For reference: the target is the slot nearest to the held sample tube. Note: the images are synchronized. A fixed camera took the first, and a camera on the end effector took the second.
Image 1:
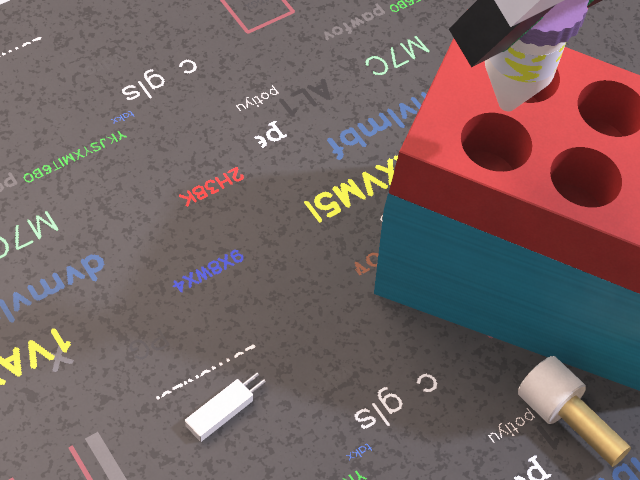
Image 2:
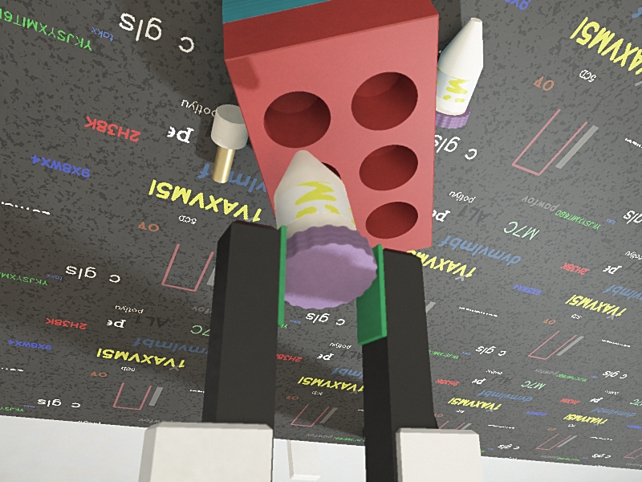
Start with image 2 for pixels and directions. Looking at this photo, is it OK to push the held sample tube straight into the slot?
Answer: Yes. It's lined up and straight, so guide it straight in.
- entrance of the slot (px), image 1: (496, 141)
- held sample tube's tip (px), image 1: (507, 104)
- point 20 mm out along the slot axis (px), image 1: (510, 102)
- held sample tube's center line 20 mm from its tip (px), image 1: (521, 61)
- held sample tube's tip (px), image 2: (302, 156)
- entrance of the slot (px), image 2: (297, 121)
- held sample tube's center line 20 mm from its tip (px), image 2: (310, 201)
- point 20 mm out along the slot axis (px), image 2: (304, 159)
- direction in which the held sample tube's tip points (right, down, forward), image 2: [-0.15, -0.73, 0.67]
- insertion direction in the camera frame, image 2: [-0.14, -0.74, 0.65]
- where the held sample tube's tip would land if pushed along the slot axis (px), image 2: (295, 119)
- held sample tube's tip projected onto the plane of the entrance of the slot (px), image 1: (493, 142)
